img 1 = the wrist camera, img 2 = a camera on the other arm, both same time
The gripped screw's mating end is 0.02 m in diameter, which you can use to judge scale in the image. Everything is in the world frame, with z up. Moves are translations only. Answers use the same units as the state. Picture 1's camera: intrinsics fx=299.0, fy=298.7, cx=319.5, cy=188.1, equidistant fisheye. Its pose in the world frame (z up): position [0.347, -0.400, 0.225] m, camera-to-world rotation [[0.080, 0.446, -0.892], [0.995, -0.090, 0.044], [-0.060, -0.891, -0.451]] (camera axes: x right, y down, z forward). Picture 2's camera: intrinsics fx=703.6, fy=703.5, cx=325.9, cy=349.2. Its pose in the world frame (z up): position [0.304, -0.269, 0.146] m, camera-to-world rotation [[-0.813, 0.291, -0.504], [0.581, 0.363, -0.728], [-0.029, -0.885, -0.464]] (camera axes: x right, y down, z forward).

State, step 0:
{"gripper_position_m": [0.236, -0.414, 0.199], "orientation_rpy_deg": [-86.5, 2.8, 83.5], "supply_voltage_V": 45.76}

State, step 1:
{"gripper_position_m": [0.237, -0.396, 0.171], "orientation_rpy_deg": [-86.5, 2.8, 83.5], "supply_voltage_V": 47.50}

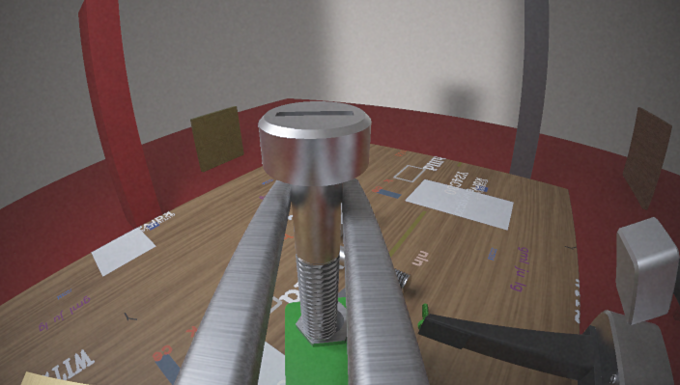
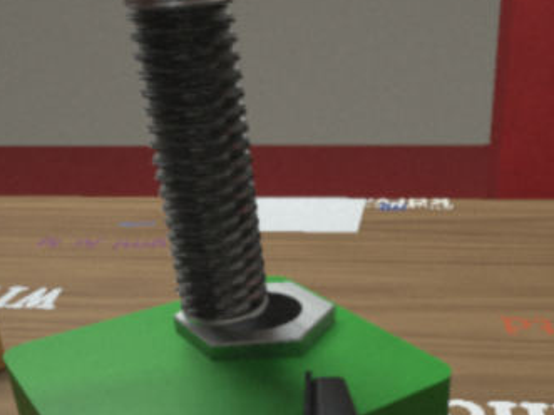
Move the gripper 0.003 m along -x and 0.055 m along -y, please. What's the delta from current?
[-0.003, -0.055, 0.000]
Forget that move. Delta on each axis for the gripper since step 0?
[0.001, 0.018, -0.028]
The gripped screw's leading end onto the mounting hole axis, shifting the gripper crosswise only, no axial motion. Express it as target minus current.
[-0.005, 0.004, 0.000]
